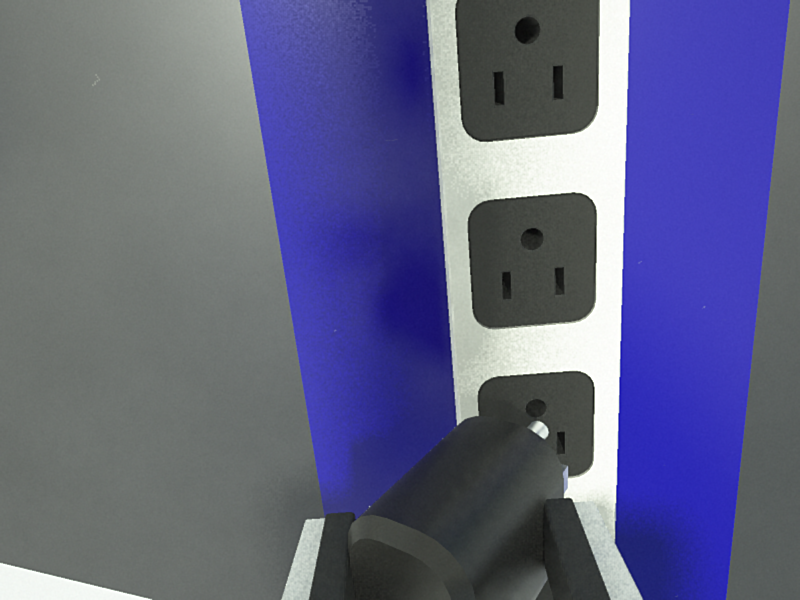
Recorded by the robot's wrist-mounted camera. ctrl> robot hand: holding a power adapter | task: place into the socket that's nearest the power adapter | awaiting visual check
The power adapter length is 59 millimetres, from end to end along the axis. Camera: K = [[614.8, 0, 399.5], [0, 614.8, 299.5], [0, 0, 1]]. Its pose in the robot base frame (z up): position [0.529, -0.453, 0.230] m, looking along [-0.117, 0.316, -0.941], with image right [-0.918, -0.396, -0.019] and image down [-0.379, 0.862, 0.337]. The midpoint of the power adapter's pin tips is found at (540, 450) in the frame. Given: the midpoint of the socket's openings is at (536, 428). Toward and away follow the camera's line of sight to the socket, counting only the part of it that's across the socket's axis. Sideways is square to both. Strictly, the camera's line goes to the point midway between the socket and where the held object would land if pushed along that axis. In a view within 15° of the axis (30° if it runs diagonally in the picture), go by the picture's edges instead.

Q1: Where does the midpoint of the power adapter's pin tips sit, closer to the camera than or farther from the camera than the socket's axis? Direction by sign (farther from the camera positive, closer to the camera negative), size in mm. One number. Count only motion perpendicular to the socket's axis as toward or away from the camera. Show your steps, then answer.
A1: Tip at (540, 450), socket at (536, 428)
Gap along the axis ≈ 11.8 mm
Pushed straight in, it lands at (531, 424)
Its miss has a component of 5.5 px closer to the camera
Scale that way ≈ 3.32 px/mm
Offset = 5.5 / 3.32 = 1.7 mm
=> -1.7
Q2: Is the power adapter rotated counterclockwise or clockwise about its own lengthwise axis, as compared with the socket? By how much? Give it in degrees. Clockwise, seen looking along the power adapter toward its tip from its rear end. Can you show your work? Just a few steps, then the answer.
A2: Across its tip, its midline runs from (513, 443) to (568, 457)
Matched to the socket, that would run from (513, 443) to (568, 457)
So it's rolled about 0°
=> 0°
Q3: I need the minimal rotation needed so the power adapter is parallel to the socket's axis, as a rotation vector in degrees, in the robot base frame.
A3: [16, -30, 0]
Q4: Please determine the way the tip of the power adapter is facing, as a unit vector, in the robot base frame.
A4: [-0.50, -0.26, -0.83]
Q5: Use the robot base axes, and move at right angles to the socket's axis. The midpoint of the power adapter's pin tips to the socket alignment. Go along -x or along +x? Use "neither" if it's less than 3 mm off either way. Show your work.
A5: Move right ≈ 1.0 mm, along [-0.72, -0.70, 0.00]
Move farther from the camera ≈ 1.6 mm, along [-0.70, 0.72, 0.00]
x: 1.0 × -0.72 + 1.6 × -0.7 = -1.8 mm
=> neither
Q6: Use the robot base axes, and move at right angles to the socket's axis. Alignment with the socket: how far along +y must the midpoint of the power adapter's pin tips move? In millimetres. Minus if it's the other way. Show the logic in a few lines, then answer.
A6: Move right ≈ 1.0 mm, along [-0.72, -0.70, 0.00]
Move farther from the camera ≈ 1.6 mm, along [-0.70, 0.72, 0.00]
y: 1.0 × -0.7 + 1.6 × 0.72 = 0.5 mm
=> 0.5
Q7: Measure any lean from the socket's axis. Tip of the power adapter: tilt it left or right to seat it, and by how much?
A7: Left by 32°
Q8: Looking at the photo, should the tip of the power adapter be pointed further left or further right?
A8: It should be pointed further left.
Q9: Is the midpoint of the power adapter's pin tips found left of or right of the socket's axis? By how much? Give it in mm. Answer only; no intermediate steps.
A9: 1.0 mm left
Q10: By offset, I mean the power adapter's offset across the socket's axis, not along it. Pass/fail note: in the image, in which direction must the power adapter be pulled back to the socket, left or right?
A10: Right
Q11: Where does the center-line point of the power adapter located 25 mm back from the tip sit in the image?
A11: (493, 508)
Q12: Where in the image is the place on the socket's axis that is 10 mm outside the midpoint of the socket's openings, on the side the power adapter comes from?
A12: (544, 450)
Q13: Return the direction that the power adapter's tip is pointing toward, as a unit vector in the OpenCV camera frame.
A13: [0.57, -0.31, 0.76]
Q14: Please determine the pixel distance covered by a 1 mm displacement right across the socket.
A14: 3.9
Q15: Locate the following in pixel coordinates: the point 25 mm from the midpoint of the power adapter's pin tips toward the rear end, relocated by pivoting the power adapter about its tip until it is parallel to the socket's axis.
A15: (563, 519)
